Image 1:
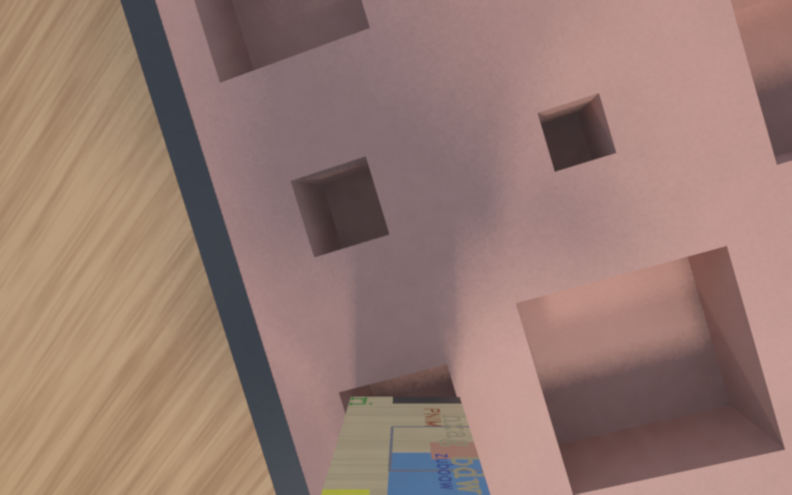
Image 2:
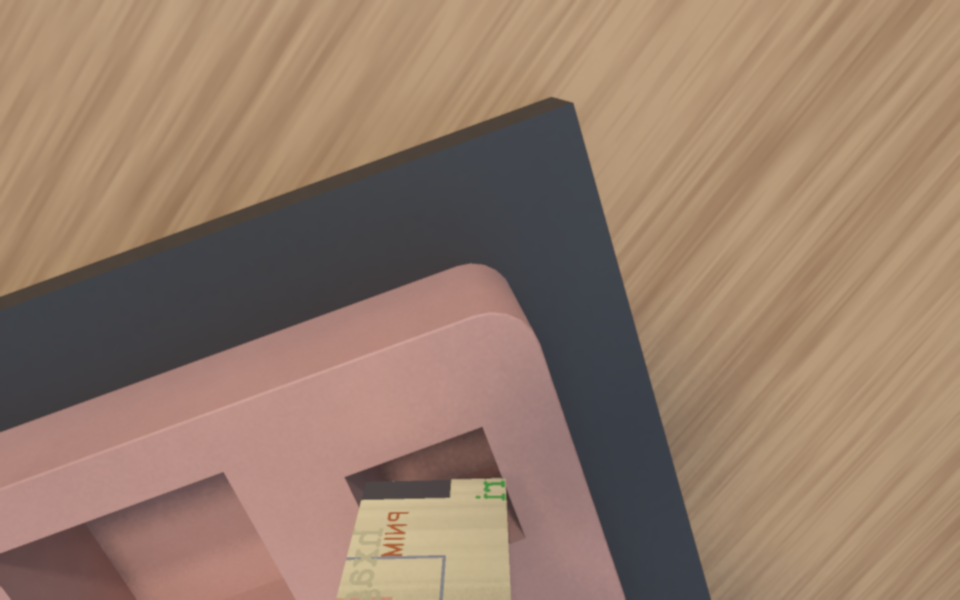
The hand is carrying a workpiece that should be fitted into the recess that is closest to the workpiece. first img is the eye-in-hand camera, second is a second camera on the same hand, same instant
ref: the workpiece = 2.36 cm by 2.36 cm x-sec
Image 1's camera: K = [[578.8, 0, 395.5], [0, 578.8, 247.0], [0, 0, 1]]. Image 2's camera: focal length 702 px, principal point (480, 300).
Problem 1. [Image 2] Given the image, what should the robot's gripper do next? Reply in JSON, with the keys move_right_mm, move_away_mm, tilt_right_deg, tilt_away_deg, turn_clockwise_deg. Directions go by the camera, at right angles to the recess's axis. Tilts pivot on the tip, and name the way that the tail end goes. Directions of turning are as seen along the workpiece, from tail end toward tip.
{"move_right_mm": 0.3, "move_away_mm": 0.5, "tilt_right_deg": 8, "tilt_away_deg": -2, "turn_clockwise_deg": -17}
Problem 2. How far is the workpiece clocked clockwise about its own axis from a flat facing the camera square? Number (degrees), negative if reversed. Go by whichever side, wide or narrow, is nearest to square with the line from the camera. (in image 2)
-7
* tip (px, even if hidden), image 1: (405, 449)
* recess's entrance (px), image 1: (408, 432)
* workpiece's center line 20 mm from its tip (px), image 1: (405, 492)
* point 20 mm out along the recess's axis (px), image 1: (396, 472)
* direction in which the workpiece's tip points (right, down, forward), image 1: [0.01, -0.04, 1.00]
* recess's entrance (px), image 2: (438, 508)
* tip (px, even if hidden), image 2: (439, 534)
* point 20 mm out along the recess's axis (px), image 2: (446, 584)
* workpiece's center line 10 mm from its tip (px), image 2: (435, 575)
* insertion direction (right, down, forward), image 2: [-0.13, -0.33, 0.94]
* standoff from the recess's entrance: 8.0 mm
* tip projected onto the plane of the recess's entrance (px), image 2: (436, 506)
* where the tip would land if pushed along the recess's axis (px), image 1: (410, 434)
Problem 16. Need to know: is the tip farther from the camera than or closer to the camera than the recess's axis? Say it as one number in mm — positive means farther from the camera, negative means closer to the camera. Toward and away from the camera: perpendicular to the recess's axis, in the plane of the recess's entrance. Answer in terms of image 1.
0.4
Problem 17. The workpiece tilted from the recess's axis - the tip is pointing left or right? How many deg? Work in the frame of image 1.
left, 7°
